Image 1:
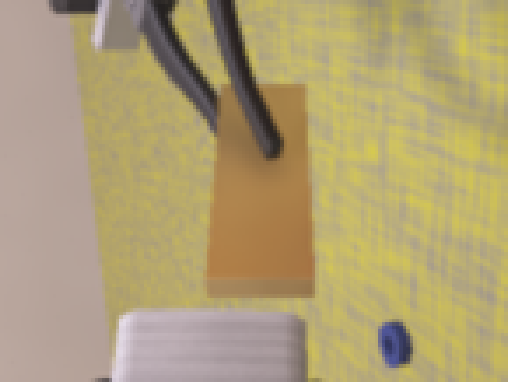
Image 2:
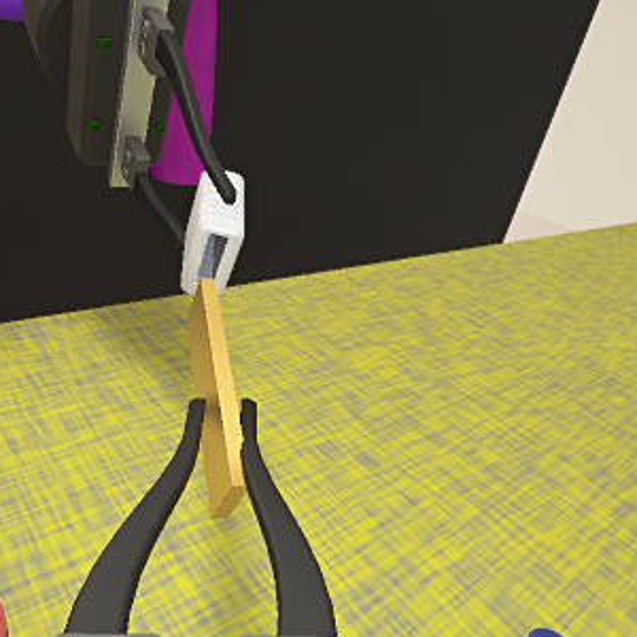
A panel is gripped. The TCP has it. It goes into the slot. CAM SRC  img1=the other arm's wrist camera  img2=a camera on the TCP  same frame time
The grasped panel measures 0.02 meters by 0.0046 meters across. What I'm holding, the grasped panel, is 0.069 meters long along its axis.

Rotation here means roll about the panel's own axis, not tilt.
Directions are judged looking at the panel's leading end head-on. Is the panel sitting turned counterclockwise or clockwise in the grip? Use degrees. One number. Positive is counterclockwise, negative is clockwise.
18

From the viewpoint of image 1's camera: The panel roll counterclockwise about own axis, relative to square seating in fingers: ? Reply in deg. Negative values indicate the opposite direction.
18

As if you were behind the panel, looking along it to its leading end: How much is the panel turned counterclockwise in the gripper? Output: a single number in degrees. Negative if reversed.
-18
